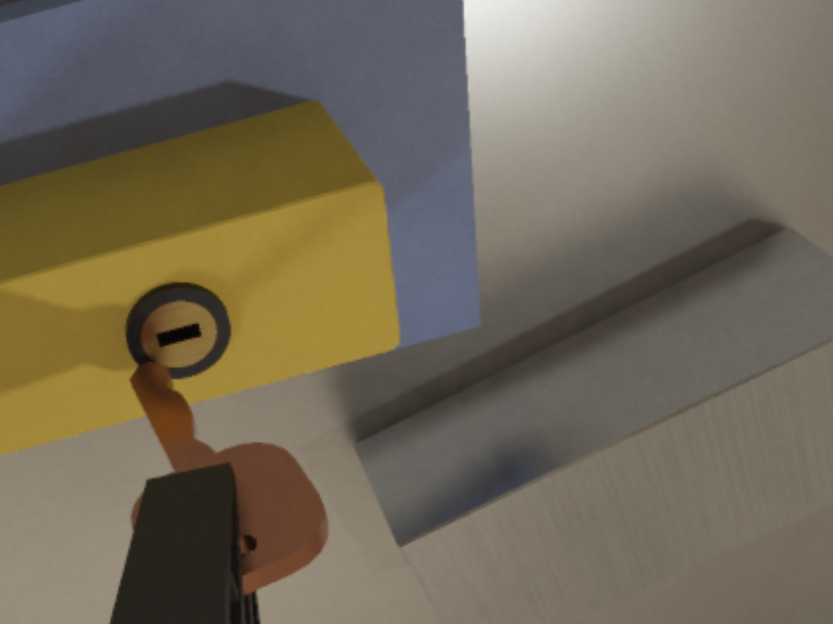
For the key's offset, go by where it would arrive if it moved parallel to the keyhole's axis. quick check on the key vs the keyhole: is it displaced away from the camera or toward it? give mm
away from the camera, 5 mm

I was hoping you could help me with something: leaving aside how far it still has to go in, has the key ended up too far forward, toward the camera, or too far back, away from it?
back

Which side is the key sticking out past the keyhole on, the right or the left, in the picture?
left

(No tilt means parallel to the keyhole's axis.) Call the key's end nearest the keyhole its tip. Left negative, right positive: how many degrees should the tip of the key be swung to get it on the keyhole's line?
10°

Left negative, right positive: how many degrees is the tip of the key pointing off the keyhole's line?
-10°

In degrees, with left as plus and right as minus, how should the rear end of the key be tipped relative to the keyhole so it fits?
+10°
